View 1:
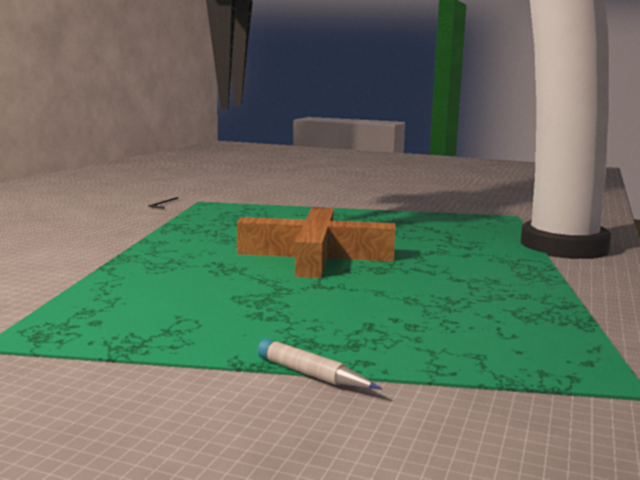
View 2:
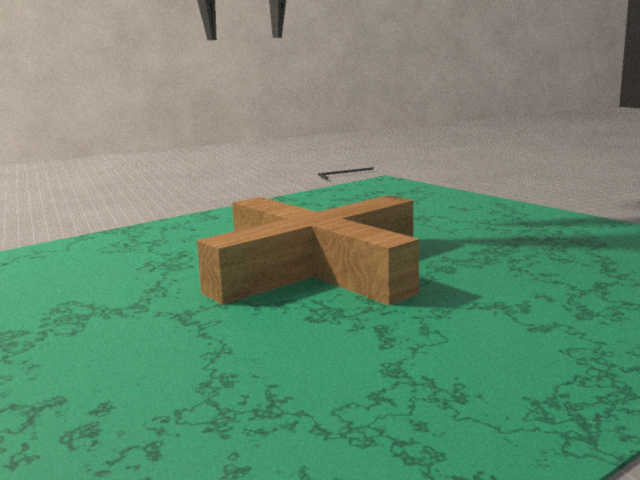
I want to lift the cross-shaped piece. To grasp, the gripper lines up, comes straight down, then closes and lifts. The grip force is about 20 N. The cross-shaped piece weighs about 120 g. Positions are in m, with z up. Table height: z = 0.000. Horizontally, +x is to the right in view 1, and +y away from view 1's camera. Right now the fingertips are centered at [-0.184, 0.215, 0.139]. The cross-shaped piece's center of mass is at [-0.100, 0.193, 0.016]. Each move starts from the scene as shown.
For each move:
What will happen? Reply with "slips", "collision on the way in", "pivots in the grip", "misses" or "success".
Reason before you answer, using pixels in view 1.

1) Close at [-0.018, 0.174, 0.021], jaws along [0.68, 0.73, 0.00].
Open fingertips: [388, 245] and [418, 236]
Their height above the table: 0.021 m
Way in: clear.
Between the pads: nothing. They close 0.003 m to the side of it.
Answer: misses

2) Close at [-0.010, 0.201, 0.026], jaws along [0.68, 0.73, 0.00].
Open fingertips: [393, 232] and [422, 225]
Their height above the table: 0.026 m
Way in: a finger hits the cross-shaped piece at [395, 228].
Answer: collision on the way in

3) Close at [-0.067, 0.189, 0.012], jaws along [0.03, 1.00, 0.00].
Open fingertips: [350, 251] and [349, 238]
Their height above the table: 0.012 m
Way in: clear.
The fingers overlap it by 0.020 m from their tips.
Width at the pads: 0.023 m
Once gripped, the pads press on it head-on.
Weight: about 120 g
Center of mass: [316, 238], 0.033 m horizontally from the middle of where it's gripped
The pads can hold that.
Answer: success

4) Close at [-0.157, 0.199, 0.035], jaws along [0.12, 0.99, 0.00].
Open fingertips: [253, 222] and [263, 212]
Their height above the table: 0.035 m
Way in: clear.
Between the pads: nothing. They close 0.003 m short of it.
Answer: misses

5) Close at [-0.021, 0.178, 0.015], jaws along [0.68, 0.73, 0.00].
Open fingertips: [383, 250] and [413, 241]
Their height above the table: 0.015 m
Way in: clear.
The fingers overlap it by 0.017 m from their tips.
They meet a corner or a slope.
That's too steep for friction to hold.
Answer: slips

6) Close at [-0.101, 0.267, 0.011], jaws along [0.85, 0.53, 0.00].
Open fingertips: [297, 228] and [334, 224]
Their height above the table: 0.011 m
Way in: clear.
The fingers overlap it by 0.021 m from their tips.
They meet a corner or a slope.
That's too steep for friction to hold.
Answer: slips

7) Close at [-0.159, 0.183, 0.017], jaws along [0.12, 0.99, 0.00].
Open fingertips: [250, 245] and [260, 233]
Their height above the table: 0.017 m
Way in: a finger hits the cross-shaped piece at [263, 218].
Answer: collision on the way in
